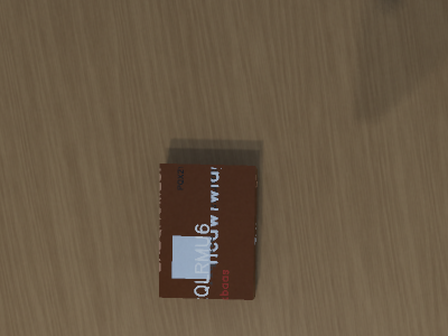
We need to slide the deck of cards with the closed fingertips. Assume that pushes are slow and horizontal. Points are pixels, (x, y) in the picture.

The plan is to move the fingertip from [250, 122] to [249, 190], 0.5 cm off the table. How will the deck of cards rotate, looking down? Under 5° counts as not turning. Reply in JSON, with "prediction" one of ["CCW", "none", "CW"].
{"prediction": "CW"}
